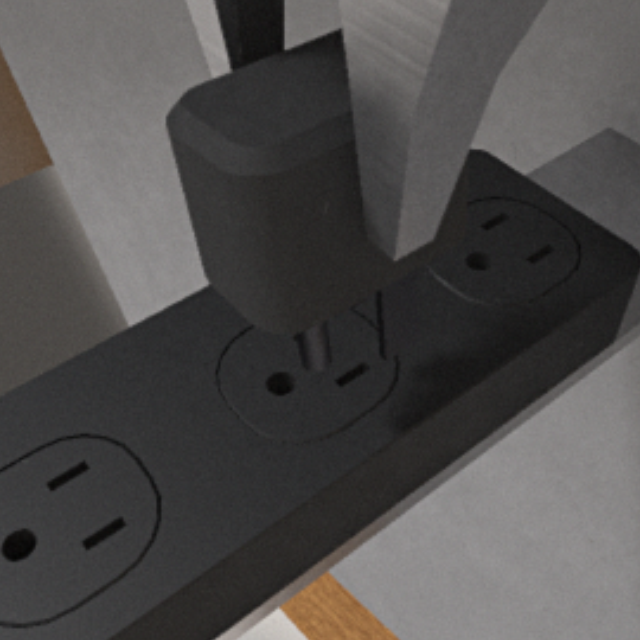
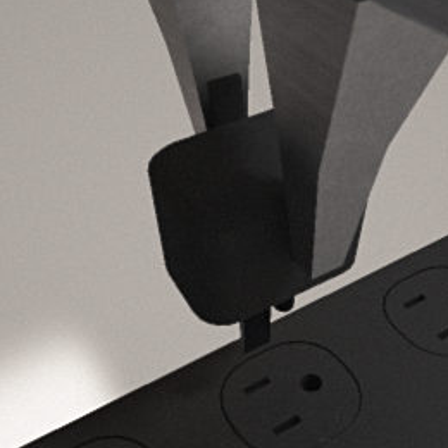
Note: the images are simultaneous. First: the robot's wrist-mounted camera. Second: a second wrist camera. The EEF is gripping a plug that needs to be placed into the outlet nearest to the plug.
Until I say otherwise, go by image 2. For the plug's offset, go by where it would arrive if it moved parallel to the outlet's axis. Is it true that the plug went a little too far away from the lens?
Yes

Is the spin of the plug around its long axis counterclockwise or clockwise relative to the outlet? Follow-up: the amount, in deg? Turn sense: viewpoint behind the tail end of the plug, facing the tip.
1° clockwise

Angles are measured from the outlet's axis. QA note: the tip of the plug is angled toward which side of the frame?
Left

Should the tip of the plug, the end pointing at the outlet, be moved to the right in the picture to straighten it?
Yes

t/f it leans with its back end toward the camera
true

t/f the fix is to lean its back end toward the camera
false

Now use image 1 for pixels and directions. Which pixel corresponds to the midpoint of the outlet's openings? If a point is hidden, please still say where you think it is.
[307, 366]

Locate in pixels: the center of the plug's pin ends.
[347, 344]

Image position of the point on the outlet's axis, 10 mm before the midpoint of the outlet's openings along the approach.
[305, 330]

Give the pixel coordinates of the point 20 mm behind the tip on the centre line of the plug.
[335, 241]

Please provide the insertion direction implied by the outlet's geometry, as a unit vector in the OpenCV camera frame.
[0.03, 0.67, 0.74]

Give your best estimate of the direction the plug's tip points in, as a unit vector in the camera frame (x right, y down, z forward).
[0.09, 0.74, 0.67]

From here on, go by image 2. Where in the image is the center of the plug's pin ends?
[260, 315]

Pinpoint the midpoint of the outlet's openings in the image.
[290, 394]

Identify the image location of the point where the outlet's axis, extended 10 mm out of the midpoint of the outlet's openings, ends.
[290, 368]

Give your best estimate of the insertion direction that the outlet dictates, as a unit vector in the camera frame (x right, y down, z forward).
[0.03, 0.67, 0.74]

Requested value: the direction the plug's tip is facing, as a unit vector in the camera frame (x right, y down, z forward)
[-0.03, 0.60, 0.80]

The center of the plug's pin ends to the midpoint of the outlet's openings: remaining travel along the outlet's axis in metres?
0.0167 m

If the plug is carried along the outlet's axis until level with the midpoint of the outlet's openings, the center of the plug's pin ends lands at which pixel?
[263, 362]

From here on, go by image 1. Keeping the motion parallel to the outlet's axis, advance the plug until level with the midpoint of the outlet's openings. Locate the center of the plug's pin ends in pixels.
[348, 407]
